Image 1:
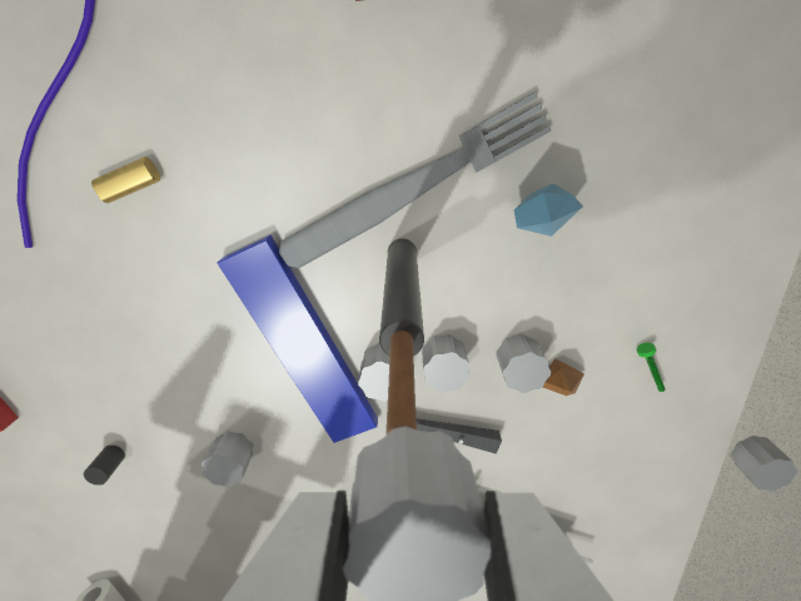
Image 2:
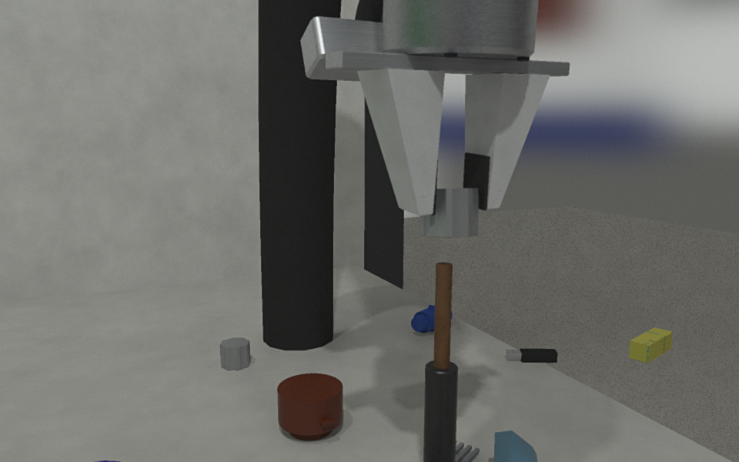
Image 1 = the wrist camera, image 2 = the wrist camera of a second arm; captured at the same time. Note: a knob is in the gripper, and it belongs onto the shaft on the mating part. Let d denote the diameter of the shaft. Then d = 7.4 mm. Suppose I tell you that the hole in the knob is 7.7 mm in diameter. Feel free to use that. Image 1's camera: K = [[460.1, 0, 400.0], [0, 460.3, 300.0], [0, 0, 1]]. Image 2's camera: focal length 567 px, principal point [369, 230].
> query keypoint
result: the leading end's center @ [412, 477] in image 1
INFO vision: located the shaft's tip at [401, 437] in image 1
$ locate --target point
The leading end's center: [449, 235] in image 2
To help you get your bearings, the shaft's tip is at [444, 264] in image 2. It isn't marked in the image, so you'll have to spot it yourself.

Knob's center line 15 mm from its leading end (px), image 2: [448, 201]
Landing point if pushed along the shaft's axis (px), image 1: [411, 436]
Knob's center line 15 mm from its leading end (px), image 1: [416, 534]
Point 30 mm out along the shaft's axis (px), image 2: [445, 196]
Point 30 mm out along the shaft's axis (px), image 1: [401, 553]
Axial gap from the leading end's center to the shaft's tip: 12.6 mm
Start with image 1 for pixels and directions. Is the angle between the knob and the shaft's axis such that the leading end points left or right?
Left
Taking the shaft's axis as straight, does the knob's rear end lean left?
No
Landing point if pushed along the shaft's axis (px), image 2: [448, 263]
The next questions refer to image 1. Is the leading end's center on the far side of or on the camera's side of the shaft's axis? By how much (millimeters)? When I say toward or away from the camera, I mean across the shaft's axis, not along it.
0.3 mm to the camera's side
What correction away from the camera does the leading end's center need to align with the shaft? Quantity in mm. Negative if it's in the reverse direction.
0.3
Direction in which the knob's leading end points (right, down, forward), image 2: [0.02, 1.00, 0.07]
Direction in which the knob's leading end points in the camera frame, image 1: [-0.02, -0.31, 0.95]
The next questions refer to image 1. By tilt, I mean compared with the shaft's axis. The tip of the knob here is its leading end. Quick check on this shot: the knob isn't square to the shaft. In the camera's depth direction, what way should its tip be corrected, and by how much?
Toward the camera, 6°
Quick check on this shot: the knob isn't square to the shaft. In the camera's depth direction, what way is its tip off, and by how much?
Away from the camera, 6°
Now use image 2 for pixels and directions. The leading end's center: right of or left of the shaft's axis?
Right
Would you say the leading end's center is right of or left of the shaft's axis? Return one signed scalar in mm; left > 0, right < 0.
-1.8
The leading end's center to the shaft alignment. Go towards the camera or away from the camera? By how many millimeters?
1.5 mm towards
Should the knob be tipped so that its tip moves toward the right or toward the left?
Its tip should move toward the left.
